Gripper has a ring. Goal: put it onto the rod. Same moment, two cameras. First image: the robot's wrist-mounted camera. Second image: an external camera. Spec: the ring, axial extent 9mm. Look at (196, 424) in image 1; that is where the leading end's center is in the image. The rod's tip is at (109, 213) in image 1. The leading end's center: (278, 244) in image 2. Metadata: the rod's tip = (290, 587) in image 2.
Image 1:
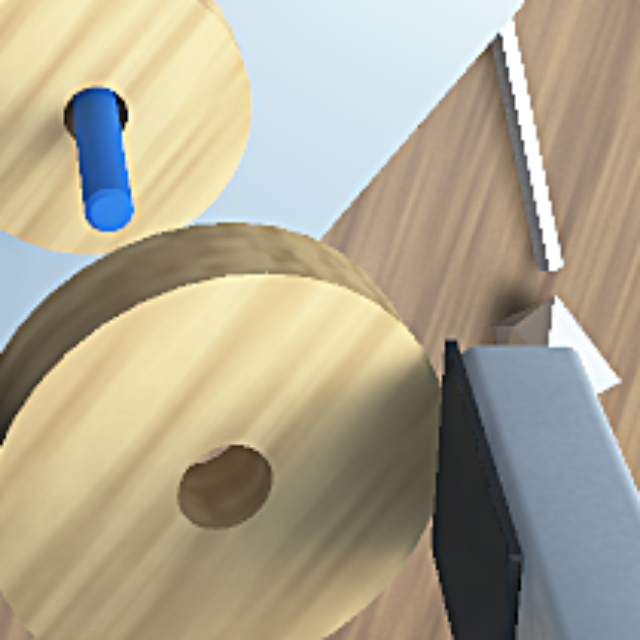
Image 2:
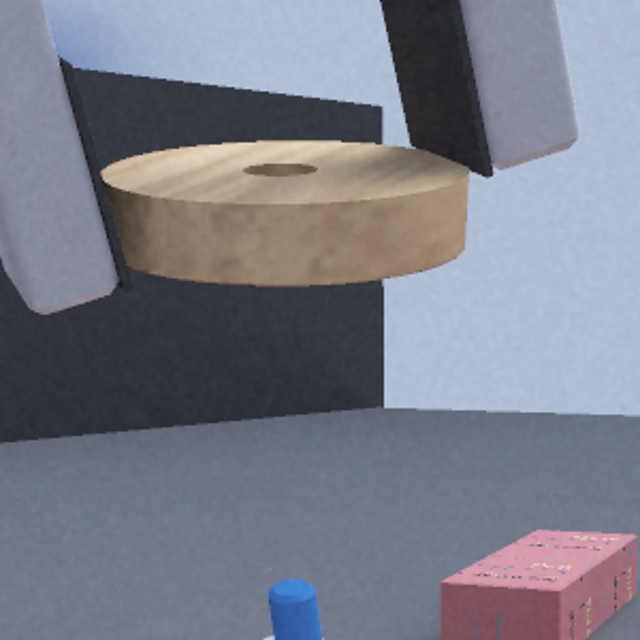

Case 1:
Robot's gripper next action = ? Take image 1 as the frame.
Swing the ring's tail end 9° left, pivoting on its leading end. Shift the ring 5 mm left and 2 mm away from the camera. Then guide it straight on.
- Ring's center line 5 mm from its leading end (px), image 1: (211, 457)
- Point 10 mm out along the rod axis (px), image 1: (115, 257)
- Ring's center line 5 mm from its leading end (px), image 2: (279, 204)
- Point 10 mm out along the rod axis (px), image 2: (280, 517)
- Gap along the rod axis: 45 mm
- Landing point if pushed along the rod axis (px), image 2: (323, 570)
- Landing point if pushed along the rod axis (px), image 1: (151, 191)
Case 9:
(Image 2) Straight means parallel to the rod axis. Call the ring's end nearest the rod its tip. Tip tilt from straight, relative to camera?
3° toward the camera.
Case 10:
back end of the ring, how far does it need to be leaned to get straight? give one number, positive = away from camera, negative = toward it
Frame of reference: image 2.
-3°
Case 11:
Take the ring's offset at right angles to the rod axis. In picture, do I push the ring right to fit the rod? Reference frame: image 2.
No
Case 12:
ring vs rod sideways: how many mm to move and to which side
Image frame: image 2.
4 mm, left
